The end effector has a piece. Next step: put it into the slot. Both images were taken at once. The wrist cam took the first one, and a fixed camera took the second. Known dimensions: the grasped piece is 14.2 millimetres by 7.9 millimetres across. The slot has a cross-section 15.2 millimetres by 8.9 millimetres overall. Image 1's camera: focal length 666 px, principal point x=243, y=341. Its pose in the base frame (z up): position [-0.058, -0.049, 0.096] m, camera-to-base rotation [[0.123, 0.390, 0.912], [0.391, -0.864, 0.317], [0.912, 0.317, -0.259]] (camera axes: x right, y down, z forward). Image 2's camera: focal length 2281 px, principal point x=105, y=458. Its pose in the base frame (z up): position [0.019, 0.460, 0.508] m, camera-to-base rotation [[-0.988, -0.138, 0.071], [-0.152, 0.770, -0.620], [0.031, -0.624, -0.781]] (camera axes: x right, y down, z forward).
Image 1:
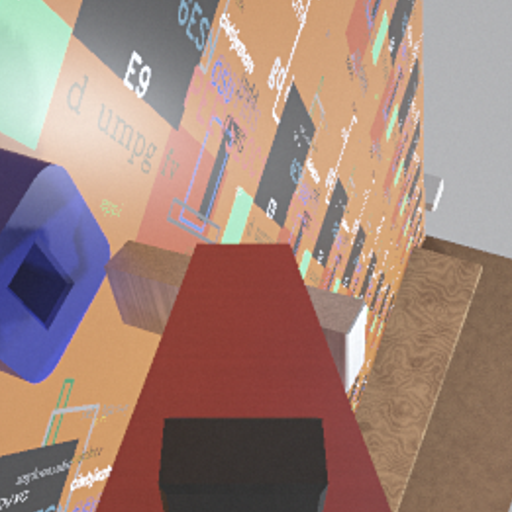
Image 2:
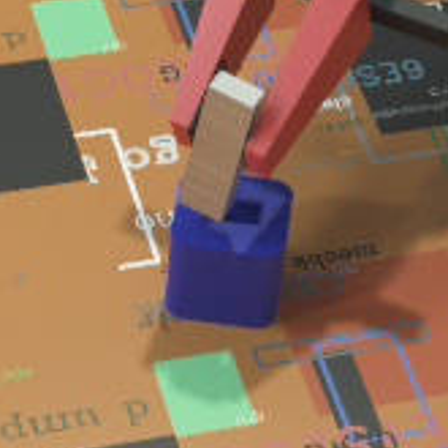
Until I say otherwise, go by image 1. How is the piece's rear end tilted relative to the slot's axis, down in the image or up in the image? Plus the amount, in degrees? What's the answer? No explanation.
up, 2 degrees
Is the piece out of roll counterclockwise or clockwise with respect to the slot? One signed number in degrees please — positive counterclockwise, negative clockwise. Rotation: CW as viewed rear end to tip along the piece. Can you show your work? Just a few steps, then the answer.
Across its tip, its midline runs from x=112, y=295 to x=135, y=269
Matched to the slot, that would run from x=114, y=299 to x=133, y=264
So it's rolled about 19° clockwise
=> -19
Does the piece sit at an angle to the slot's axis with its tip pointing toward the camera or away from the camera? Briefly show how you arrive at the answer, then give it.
If it were straight, the piece would be seen about 64° from end-on
It's seen about 56° from end-on
Its rear end leans 64 - 56 = 8° toward the camera, so its tip points away from the camera
=> away
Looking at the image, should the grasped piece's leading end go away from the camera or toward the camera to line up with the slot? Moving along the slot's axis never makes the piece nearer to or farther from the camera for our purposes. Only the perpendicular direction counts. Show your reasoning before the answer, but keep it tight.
Image 1: tip at x=124, y=282, slot at x=43, y=285
Image 2: tip at x=203, y=204, slot at x=234, y=209
Let g be the gap along the axis, d the offset away from image 1's camera, and s the offset downward in image 1
s ≈ -5.4 mm
In image 1 it looks 13.3 mm out along the axis: 0.85 g + 0.53 d + 0.01 s = 13.3
In image 2 it looks -8.8 mm across the axis (right is positive): -0.96 d - 0.29 s = -8.8
Solving: g = 9.0 mm, d = 10.8 mm
=> toward
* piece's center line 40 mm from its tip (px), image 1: x=323, y=338
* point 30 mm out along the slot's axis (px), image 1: x=197, y=340
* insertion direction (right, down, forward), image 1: [-0.91, -0.32, 0.26]
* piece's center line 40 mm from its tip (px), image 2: x=233, y=103
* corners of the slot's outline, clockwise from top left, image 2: x=210, y=195, x=261, y=202, x=258, y=223, x=206, y=216
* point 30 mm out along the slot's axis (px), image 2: x=242, y=133
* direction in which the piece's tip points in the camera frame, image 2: [-0.17, 0.60, 0.78]
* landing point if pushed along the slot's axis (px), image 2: x=201, y=226
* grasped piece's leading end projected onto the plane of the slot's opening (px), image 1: x=83, y=268
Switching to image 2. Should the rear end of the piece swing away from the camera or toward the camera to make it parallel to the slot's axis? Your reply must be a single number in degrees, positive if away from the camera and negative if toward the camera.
0
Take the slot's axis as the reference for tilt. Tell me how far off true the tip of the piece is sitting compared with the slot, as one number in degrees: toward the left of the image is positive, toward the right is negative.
8°
